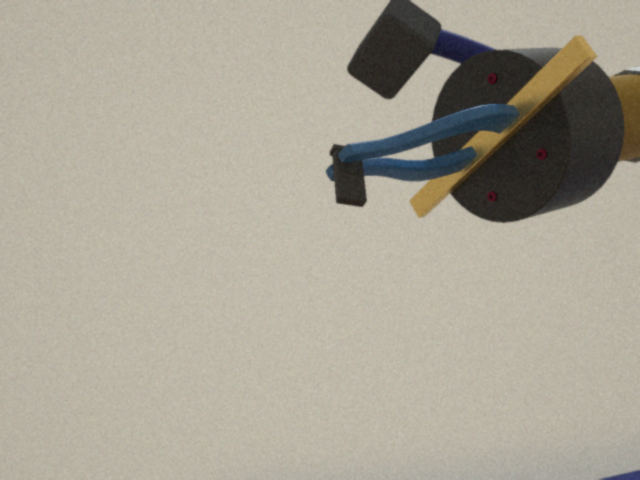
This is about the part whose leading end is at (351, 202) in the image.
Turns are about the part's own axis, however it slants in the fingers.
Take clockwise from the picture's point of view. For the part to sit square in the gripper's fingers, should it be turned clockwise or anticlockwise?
clockwise
